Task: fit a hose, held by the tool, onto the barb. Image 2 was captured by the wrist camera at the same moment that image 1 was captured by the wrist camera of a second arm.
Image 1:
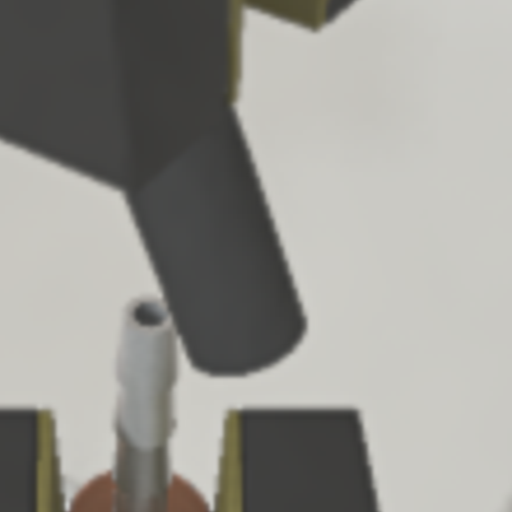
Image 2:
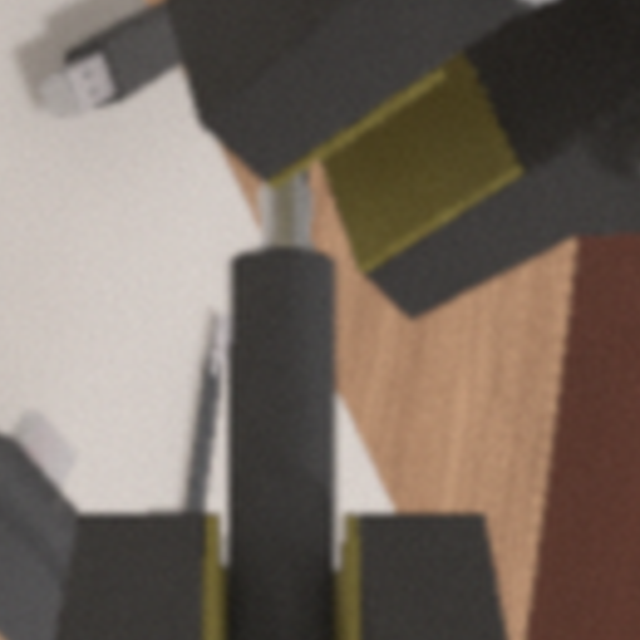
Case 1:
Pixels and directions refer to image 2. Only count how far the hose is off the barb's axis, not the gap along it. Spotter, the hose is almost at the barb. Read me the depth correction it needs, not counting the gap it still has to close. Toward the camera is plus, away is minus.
-8.0 mm
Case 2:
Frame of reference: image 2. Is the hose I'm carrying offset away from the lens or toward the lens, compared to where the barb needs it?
It's offset toward the lens.
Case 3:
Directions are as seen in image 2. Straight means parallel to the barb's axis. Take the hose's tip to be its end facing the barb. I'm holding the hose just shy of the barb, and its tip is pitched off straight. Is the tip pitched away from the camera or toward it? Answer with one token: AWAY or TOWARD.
TOWARD
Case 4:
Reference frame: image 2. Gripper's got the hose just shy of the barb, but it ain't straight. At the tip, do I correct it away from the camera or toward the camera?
Away
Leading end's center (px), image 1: (248, 342)
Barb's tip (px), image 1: (149, 314)
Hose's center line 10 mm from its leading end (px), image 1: (203, 219)
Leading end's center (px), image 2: (283, 259)
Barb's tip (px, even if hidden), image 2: (286, 303)
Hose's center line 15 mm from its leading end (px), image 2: (282, 447)
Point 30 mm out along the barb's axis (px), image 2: (286, 625)
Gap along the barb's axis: 1.9 mm
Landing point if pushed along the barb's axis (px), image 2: (282, 241)
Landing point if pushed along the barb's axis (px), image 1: (246, 361)
